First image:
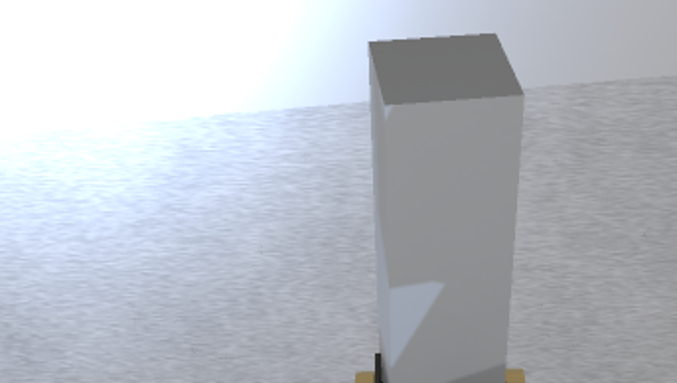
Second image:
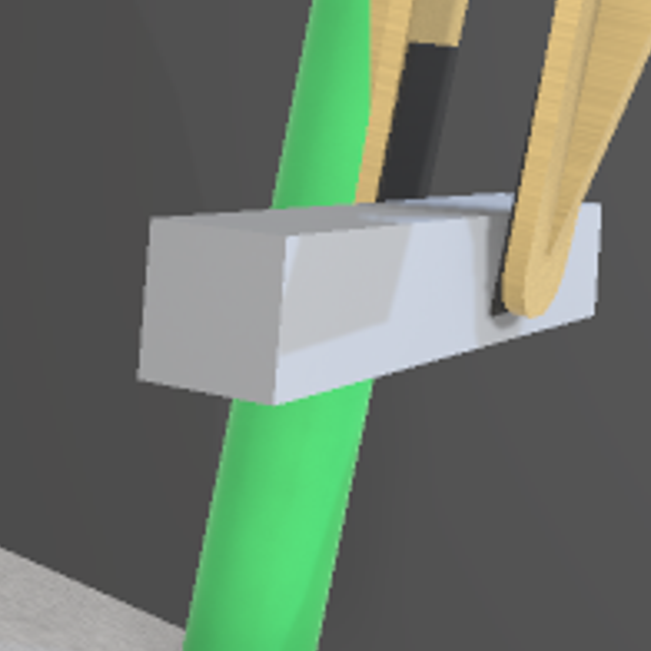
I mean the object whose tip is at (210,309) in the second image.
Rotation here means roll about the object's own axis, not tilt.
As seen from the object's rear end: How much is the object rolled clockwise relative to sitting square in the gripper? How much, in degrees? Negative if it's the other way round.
9

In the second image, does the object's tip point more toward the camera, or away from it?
Toward

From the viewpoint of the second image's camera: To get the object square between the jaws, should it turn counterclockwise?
No

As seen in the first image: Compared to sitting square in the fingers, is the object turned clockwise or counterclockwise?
Counterclockwise
